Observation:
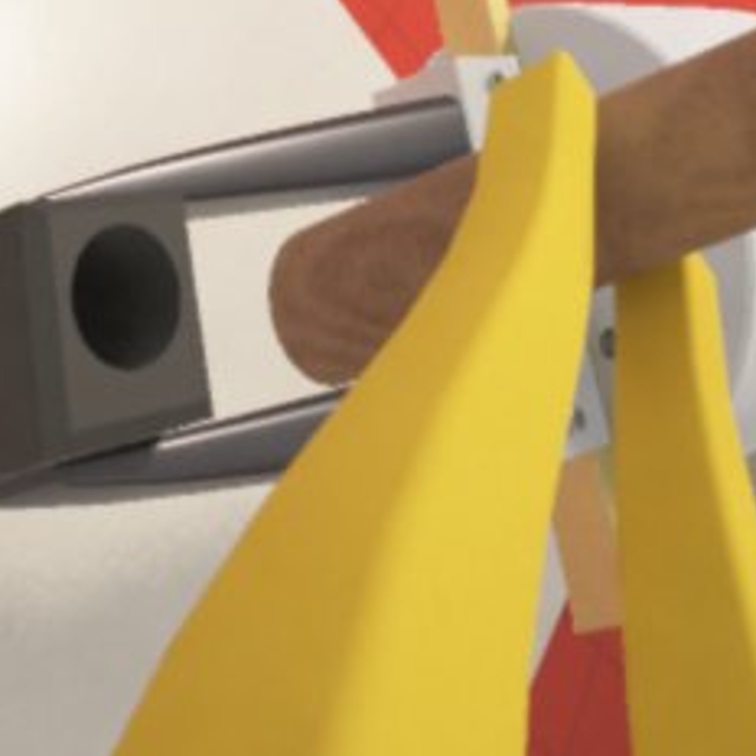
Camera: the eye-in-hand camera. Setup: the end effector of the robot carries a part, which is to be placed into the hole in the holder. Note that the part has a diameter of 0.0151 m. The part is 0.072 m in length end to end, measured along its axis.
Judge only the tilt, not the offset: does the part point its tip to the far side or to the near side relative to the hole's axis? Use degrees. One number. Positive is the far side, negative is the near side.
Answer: 1
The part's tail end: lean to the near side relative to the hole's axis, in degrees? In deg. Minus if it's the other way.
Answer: 1
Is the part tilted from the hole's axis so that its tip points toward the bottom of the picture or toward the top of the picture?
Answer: down
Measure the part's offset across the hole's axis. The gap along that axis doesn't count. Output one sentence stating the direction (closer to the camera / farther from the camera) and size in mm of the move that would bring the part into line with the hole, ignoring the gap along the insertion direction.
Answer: Move it 2.9 mm farther from the camera.
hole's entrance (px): (127, 295)
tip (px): (317, 307)
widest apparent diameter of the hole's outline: 148 px
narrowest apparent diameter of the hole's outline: 110 px
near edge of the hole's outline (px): (72, 313)
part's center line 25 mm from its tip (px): (512, 227)
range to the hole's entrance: 17.9 cm
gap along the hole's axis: 27.6 mm
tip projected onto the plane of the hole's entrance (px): (122, 374)
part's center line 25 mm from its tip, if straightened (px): (520, 238)
